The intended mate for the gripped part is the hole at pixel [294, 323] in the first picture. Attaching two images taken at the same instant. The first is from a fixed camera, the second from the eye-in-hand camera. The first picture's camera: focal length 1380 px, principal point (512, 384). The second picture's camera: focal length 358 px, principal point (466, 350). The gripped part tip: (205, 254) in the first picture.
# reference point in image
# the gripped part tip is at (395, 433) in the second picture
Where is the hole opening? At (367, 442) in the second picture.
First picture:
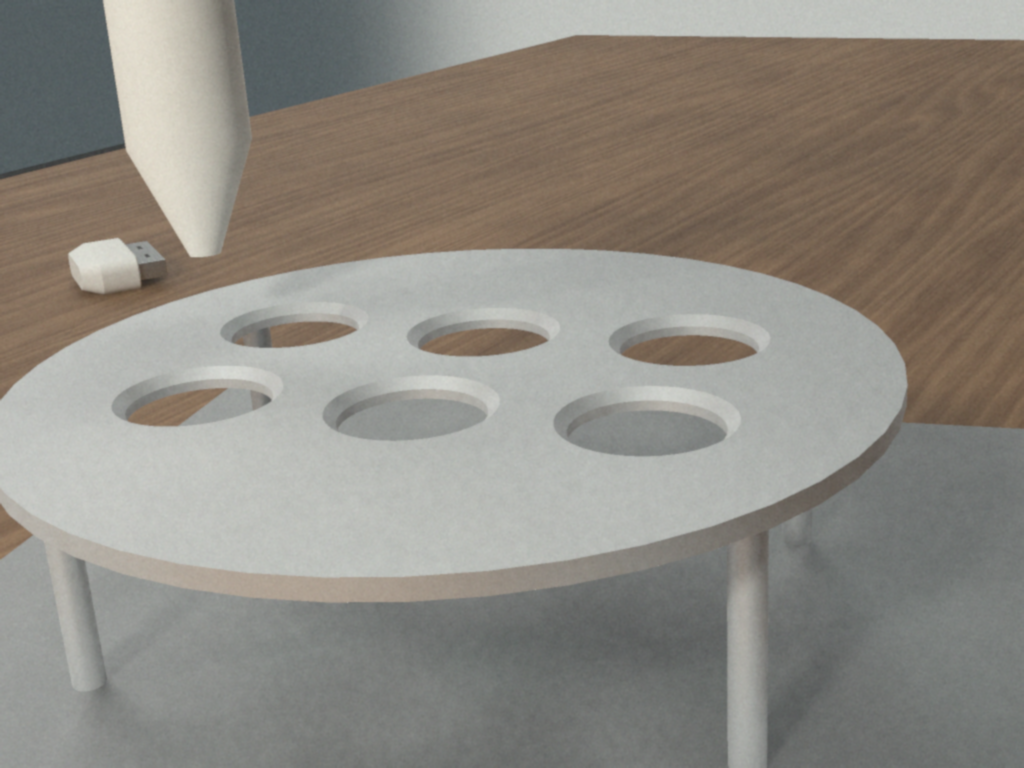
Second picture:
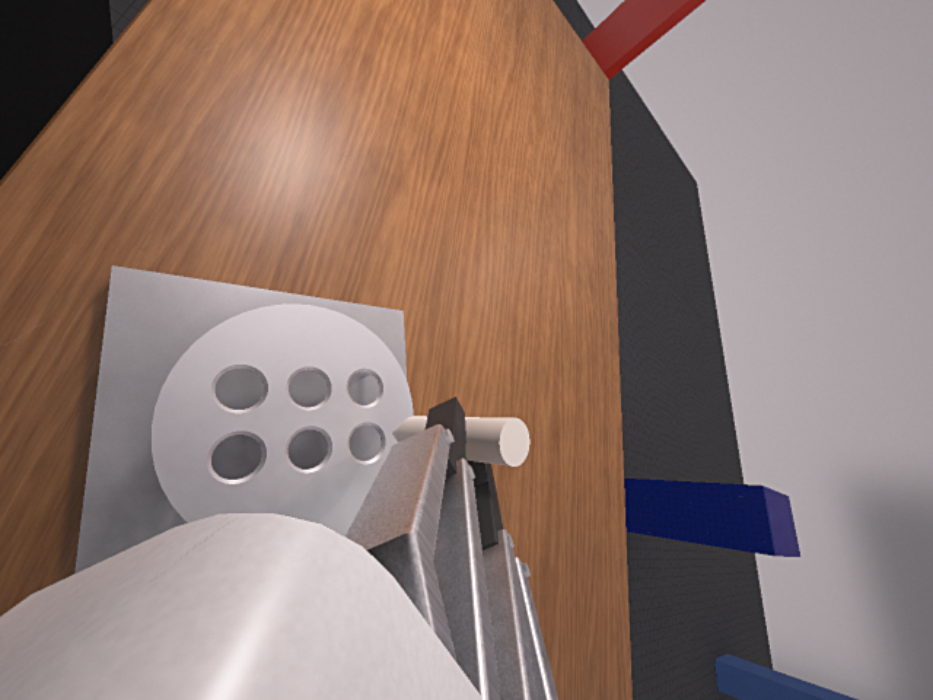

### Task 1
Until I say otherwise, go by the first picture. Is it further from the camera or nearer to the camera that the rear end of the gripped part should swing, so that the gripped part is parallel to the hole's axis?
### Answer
nearer
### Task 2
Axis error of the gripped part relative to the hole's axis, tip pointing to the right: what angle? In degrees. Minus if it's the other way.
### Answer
0
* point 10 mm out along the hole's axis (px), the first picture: (287, 265)
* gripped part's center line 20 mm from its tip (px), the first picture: (187, 130)
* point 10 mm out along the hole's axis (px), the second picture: (374, 442)
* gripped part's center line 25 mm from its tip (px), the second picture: (420, 434)
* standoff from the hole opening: 12.9 mm
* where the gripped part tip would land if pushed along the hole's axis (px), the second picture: (385, 433)
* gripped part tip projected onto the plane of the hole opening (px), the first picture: (215, 329)
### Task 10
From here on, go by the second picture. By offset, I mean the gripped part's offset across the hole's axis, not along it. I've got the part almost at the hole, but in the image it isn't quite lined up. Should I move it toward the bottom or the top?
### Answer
bottom
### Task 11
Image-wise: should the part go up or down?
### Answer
Down
